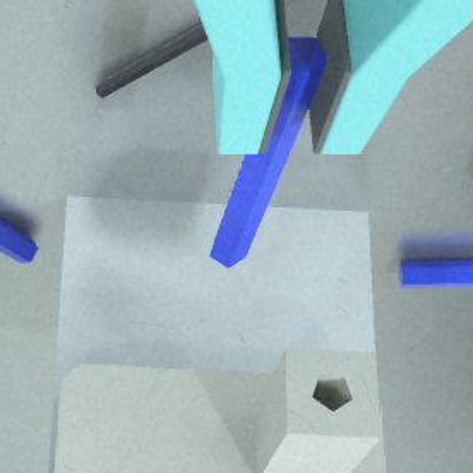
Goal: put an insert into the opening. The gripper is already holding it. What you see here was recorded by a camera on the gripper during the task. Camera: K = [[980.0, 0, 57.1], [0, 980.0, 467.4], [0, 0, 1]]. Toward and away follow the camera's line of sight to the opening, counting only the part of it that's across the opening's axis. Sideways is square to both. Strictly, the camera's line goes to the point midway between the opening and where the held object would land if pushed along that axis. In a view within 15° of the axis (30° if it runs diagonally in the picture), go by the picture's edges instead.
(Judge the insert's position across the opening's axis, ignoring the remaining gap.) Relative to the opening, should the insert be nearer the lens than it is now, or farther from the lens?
Nearer
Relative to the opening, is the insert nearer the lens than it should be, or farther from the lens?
Farther
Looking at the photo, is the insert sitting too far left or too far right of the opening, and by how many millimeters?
Too far left, 32.5 mm
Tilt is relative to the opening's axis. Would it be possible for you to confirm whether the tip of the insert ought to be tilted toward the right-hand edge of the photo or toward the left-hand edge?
It ought to be tilted toward the right-hand edge.
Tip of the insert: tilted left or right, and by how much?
Left by 2°
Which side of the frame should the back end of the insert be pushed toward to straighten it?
Left
